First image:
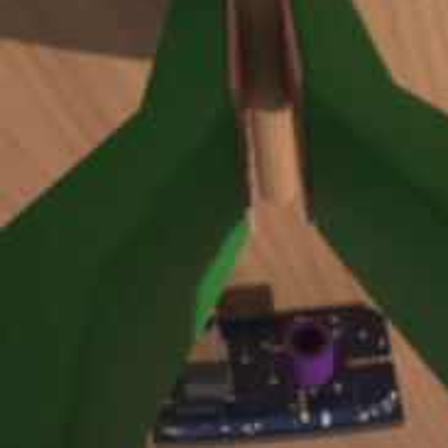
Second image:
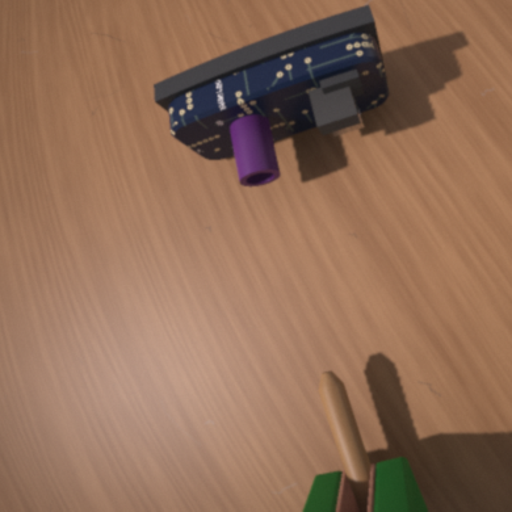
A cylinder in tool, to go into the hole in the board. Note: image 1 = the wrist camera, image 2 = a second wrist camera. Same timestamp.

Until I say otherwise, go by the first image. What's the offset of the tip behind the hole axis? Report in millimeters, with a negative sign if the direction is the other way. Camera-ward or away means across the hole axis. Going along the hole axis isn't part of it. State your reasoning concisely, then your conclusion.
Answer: The first image: tip at (278, 201), hole at (307, 339)
The second image: tip at (326, 372), hole at (260, 178)
Let g be the gap along the axis, d the offset away from the first image's camera, and s the offset to the right in the first image
s ≈ -2.6 mm
In the first image it looks 20.8 mm out along the axis: 0.43 g + 0.9 d + 0.02 s = 20.8
In the second image it looks 39.9 mm out along the axis: 0.94 g + 0.34 d + 0.1 s = 39.9
Solving: g = 41.5 mm, d = 3.3 mm
Answer: 3.3
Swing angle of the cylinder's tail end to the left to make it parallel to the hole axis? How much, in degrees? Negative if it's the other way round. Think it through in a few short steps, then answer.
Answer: Tip at (278, 201)
30 mm back along its center line: (263, 59)
If it were straight, that would be at (263, 59)
The difference has a component of 0.0 px to the left
At about 8.25 px/mm, that's 0.0 / 8.25 = 0.0 mm
Its tail end leans asin(0.0 / 30) = 0° that way
Answer: 0
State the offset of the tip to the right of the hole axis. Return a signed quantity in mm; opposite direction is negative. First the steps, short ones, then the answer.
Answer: Tip at (278, 201), hole at (307, 339)
Gap along the axis ≈ 41.7 mm
Pushed straight in, it lands at (292, 325)
Its miss has a component of 14.2 px to the left
Scale that way ≈ 5.48 px/mm
Offset = 14.2 / 5.48 = 2.6 mm
Answer: -2.6
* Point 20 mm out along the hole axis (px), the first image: (303, 288)
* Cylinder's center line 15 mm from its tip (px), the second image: (348, 440)
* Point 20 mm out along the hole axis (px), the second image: (281, 271)
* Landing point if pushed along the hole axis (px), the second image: (276, 178)
